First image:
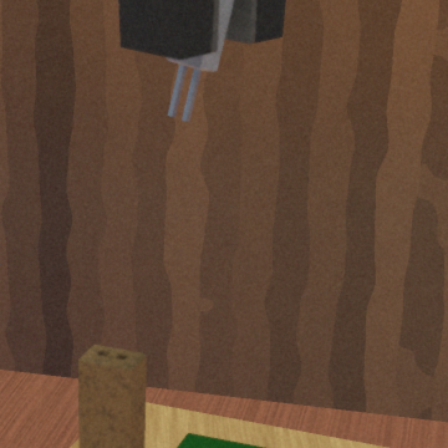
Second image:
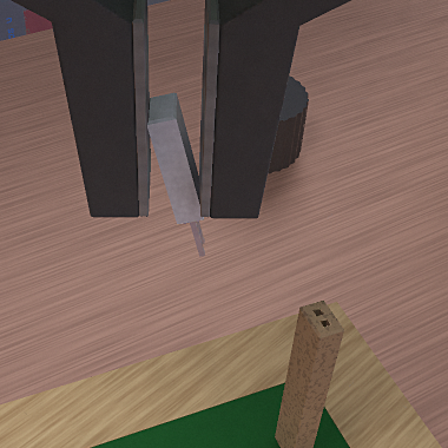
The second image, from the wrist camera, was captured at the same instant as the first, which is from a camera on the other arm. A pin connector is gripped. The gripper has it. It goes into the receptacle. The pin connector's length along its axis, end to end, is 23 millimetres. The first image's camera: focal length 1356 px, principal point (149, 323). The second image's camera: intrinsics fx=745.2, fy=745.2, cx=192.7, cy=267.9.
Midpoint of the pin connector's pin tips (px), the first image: (178, 118)
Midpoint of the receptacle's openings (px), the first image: (112, 354)
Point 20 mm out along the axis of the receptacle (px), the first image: (113, 202)
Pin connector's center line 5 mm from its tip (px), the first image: (187, 81)
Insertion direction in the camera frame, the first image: [-0.01, 0.92, 0.40]
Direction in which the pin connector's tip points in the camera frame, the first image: [-0.23, 0.94, 0.26]
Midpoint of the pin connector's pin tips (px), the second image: (202, 248)
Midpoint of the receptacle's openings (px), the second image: (322, 317)
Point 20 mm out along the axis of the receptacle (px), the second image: (341, 231)
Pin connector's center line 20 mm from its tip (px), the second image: (167, 126)
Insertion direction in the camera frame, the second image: [-0.02, 0.70, 0.71]
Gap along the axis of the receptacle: 25 mm
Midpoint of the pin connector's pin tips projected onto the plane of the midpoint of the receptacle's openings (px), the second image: (197, 357)
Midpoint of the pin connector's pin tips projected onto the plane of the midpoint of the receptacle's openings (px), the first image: (174, 290)
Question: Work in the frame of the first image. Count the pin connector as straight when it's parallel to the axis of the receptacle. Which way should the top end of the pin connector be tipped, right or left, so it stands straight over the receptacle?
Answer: It should be tipped left.
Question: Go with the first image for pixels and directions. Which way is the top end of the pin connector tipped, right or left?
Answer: It's tipped right.
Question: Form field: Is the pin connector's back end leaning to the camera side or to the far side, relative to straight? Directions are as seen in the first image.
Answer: The back end leans 8° to the far side.
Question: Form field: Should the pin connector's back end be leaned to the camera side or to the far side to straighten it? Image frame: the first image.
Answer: The back end should be leaned 8° to the camera side.
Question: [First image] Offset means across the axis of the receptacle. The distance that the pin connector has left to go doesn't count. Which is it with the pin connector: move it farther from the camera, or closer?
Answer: Move it closer to the camera, 22 mm.
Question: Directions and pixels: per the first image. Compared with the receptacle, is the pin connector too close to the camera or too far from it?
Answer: Too far
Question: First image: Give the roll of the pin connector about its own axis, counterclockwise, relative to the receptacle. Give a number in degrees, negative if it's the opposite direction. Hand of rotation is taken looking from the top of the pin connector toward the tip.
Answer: -22
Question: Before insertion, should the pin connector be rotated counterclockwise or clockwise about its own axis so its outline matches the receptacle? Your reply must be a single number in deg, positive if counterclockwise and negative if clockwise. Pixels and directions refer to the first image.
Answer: 22
